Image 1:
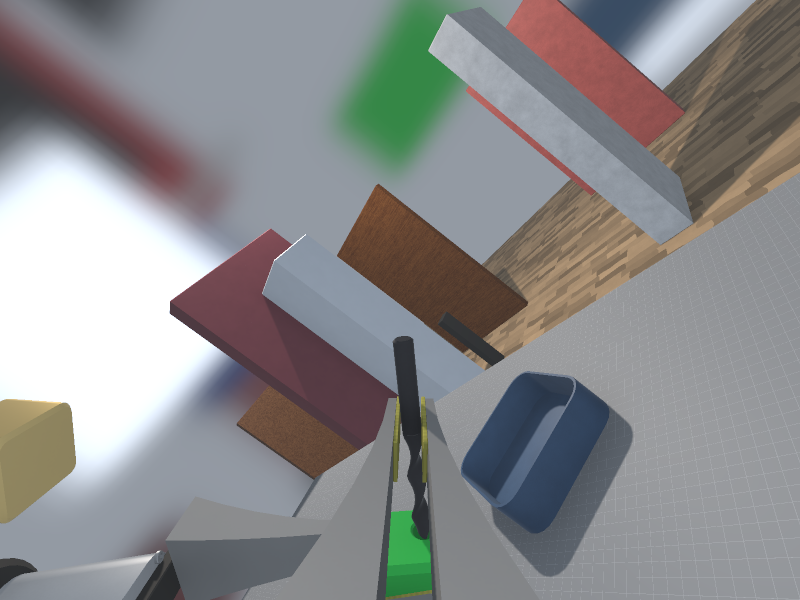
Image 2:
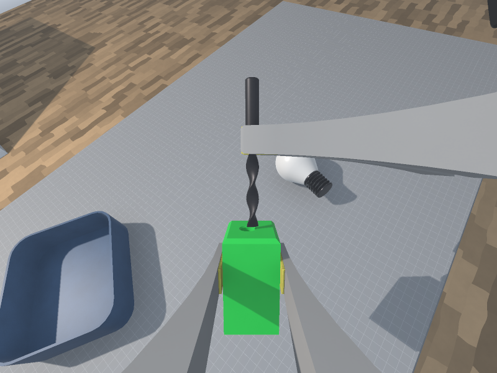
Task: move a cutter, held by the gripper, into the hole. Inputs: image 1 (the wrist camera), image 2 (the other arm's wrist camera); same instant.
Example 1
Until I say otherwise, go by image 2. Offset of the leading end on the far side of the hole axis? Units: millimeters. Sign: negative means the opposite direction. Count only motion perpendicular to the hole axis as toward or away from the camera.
-0.5
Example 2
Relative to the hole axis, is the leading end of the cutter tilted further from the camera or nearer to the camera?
Further
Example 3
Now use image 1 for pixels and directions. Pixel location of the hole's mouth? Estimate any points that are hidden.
[423, 529]
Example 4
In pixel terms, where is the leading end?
[422, 532]
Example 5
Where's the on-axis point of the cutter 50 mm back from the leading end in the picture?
[410, 417]
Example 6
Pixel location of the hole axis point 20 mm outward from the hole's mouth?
[421, 486]
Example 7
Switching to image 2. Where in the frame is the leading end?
[252, 226]
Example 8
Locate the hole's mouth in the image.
[247, 228]
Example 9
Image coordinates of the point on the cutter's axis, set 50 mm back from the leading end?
[252, 138]
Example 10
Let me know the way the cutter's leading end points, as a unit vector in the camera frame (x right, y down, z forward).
[0.00, 0.98, 0.20]
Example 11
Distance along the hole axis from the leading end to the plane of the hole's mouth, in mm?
1.5 mm
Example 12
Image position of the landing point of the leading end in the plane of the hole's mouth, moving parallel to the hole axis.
[252, 228]
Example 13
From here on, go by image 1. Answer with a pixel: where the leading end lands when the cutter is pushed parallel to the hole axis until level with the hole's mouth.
[422, 535]
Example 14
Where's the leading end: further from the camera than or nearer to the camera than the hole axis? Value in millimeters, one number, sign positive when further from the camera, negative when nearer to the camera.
-2.9
